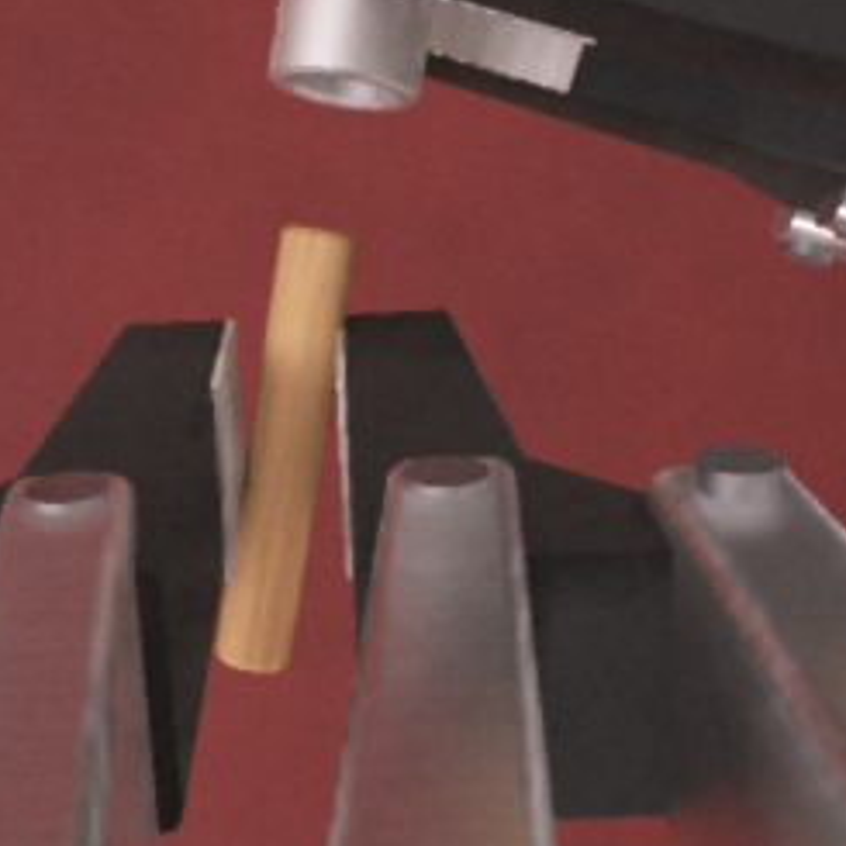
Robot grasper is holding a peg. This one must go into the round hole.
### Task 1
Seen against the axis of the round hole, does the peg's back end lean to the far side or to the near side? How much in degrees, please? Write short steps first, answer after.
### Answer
If it were straight, the peg would be seen about 83° from end-on
It's seen about 89° from end-on
Its back end leans 89 - 83 = 6° to the far side, so its leading end points to the near side
Final answer: far side, 6 degrees
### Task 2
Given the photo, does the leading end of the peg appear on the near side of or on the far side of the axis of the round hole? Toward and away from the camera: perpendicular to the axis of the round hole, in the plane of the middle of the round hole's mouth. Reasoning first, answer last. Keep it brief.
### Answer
Leading end at [320, 230], round hole at [342, 92]
Gap along the axis ≈ 10.3 mm
Pushed straight in, it lands at [340, 104]
Its miss has a component of 12.6 px to the far side
Scale that way ≈ 2.78 px/mm
Offset = 12.6 / 2.78 = 4.5 mm
Final answer: far side
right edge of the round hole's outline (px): [394, 100]
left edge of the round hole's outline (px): [291, 83]
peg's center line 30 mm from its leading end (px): [261, 597]
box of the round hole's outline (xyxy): [291, 77, 393, 106]
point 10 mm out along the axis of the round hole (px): [321, 220]
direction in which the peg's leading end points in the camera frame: [0.16, -0.99, -0.06]
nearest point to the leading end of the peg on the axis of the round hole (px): [321, 223]
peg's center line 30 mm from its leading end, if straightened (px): [259, 604]
